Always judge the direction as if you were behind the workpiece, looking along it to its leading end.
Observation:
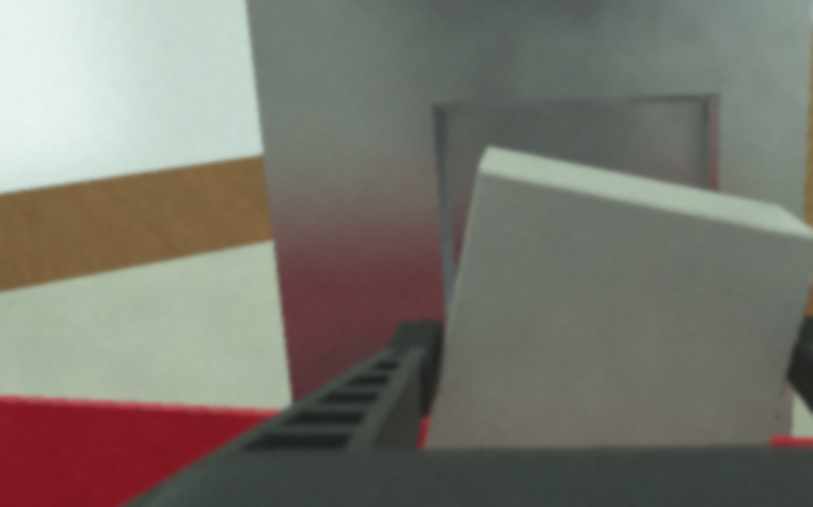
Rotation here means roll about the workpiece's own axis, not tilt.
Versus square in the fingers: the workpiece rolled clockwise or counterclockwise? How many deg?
clockwise, 12 degrees
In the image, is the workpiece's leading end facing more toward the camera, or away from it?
away
